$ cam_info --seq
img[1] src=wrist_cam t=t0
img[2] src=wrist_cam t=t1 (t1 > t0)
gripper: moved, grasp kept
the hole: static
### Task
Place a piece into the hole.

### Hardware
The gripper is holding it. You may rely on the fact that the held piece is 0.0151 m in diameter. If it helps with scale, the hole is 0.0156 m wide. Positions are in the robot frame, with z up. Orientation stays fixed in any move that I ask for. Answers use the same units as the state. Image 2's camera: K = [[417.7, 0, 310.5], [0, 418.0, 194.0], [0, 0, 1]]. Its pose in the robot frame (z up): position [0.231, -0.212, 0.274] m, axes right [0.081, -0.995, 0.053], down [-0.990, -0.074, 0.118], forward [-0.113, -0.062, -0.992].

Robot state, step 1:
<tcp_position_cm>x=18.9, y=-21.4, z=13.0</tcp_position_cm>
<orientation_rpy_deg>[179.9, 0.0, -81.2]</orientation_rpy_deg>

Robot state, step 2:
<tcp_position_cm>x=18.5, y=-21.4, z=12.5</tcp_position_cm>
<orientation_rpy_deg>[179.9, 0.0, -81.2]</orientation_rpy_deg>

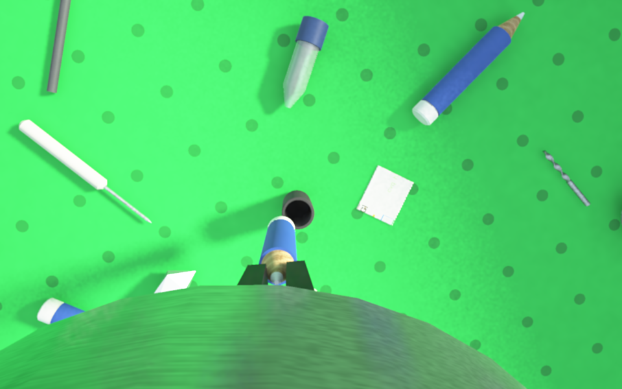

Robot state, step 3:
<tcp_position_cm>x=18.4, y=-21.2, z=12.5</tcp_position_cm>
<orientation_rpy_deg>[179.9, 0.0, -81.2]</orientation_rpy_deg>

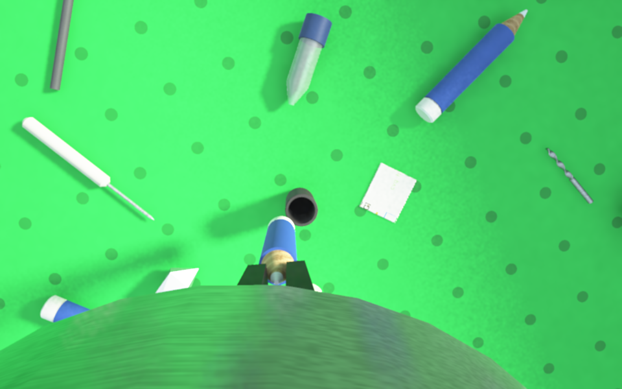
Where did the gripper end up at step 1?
x=18.9, y=-21.4, z=13.0
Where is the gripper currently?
x=18.4, y=-21.2, z=12.5
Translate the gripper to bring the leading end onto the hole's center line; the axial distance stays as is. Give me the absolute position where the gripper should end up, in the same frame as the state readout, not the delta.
x=19.4, y=-22.3, z=12.5
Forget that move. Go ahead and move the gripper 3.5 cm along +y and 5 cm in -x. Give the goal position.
x=13.4, y=-17.7, z=12.5
